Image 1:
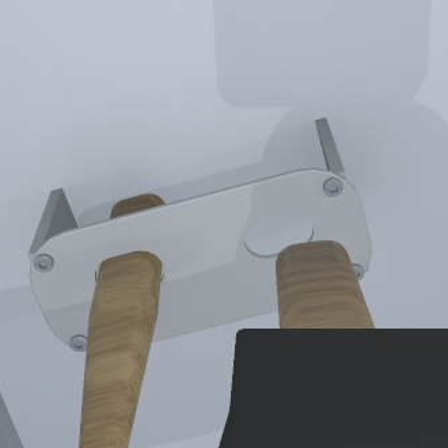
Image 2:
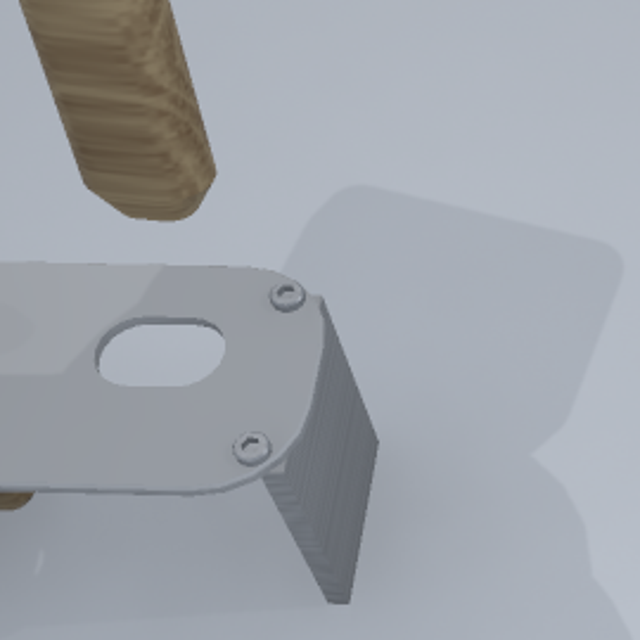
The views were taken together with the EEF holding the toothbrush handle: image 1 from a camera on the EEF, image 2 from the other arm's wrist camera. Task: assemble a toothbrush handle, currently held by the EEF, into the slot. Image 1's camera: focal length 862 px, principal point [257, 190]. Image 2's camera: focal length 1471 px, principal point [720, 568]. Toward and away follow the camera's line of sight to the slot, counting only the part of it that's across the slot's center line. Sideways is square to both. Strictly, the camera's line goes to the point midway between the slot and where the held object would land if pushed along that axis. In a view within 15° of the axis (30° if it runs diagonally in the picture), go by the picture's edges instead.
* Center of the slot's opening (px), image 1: [278, 235]
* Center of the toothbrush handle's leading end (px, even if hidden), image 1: [311, 258]
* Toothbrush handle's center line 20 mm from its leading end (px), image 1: [318, 290]
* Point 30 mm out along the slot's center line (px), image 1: [290, 309]
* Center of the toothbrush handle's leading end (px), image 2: [159, 206]
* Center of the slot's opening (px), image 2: [159, 351]
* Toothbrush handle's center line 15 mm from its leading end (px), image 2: [121, 83]
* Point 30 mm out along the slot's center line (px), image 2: [61, 176]
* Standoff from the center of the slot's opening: 21 mm
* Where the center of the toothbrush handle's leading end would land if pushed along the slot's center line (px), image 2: [218, 323]
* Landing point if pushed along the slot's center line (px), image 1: [301, 211]
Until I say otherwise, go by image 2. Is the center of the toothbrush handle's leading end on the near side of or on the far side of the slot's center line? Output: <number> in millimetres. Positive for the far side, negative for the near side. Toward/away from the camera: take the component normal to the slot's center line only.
0
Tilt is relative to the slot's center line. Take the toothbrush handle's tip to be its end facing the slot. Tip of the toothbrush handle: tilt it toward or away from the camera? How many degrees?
Away, 12°
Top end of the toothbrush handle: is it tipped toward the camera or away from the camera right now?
away
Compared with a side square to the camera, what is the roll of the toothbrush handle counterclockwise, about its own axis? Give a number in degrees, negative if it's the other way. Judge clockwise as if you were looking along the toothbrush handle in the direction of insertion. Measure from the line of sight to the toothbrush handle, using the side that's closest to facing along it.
-33
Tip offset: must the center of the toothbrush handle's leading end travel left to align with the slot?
Yes
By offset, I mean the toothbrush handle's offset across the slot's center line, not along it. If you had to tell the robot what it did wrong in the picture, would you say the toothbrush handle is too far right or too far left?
I'd say it's too far right.
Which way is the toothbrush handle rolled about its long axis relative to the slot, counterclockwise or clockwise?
Clockwise
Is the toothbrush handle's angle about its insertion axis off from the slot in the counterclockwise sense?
No.
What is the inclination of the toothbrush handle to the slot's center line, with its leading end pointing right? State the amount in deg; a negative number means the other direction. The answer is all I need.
-8
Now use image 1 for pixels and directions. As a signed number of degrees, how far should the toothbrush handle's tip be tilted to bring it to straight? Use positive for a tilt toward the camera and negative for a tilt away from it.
+14°
